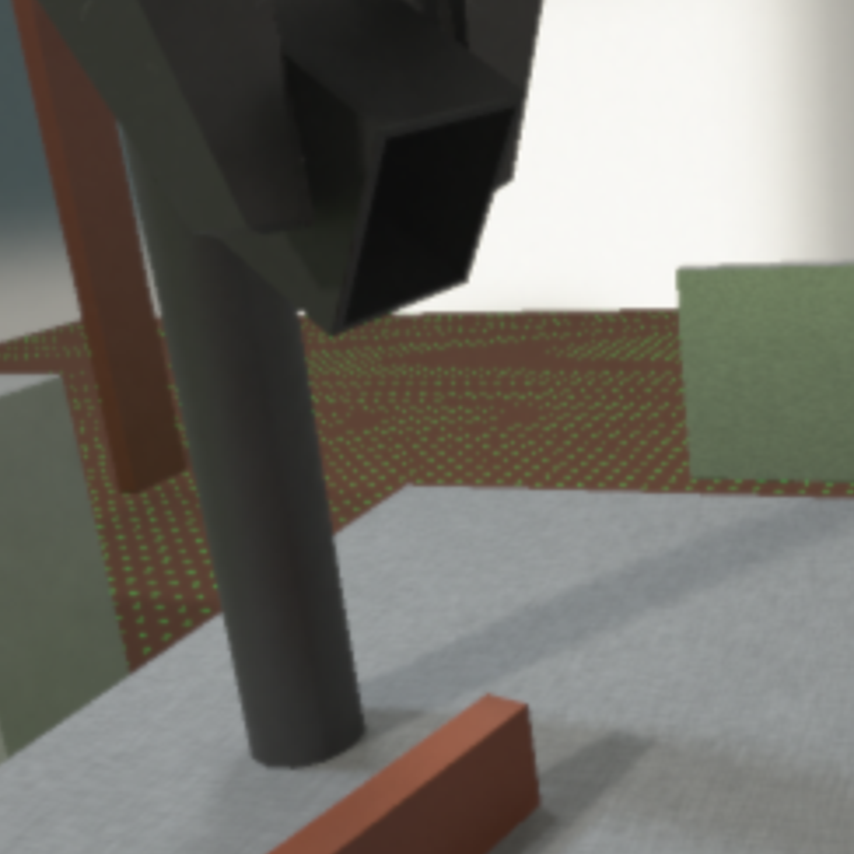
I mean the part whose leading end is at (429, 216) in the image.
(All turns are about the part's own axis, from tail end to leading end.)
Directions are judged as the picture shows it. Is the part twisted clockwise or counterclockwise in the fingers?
Counterclockwise
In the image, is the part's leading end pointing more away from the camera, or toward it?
Toward
